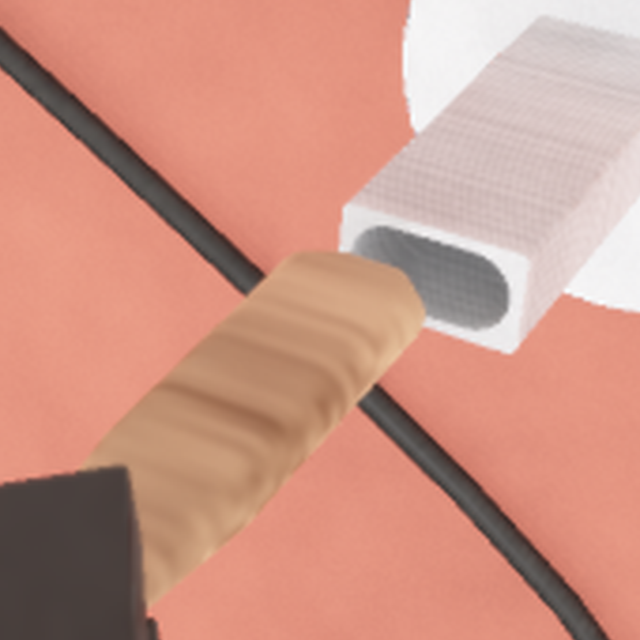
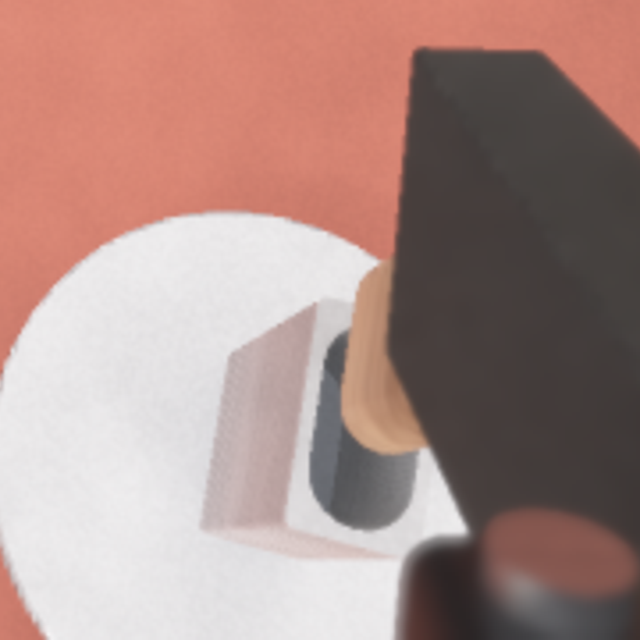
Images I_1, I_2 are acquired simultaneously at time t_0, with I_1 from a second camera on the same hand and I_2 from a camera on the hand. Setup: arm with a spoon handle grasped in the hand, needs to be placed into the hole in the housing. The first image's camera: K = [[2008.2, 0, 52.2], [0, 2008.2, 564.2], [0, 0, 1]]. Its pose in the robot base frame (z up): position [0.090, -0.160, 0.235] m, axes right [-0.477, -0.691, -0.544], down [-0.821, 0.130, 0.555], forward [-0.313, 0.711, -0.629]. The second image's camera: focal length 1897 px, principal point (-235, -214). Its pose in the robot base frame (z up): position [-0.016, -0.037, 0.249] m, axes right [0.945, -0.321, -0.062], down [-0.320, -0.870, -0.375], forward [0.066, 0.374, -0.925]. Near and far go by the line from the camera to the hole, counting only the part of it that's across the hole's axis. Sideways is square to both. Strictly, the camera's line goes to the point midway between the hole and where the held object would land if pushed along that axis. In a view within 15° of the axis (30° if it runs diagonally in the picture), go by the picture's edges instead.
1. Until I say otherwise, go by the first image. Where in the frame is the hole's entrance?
(428, 278)

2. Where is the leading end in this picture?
(368, 278)

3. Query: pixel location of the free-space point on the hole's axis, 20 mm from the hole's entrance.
(342, 372)

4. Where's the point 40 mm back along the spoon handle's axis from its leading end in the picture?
(177, 477)

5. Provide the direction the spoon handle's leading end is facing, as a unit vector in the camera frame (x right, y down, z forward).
[0.54, -0.55, 0.63]

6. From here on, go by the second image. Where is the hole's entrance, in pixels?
(368, 425)

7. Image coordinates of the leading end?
(381, 360)

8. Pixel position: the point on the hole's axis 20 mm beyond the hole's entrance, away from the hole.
(424, 409)

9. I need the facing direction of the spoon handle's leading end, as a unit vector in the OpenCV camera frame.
[0.06, 0.37, 0.93]

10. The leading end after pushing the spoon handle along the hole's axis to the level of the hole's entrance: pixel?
(374, 363)

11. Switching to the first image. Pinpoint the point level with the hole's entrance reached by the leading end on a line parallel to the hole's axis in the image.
(380, 265)

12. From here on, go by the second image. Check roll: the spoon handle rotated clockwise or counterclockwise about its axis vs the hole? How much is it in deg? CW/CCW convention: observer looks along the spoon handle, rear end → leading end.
0°

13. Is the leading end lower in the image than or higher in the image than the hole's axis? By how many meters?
Higher, 0.005 m

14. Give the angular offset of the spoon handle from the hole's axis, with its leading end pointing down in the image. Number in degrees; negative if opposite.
0

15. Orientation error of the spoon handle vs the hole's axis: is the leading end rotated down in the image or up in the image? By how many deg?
0°
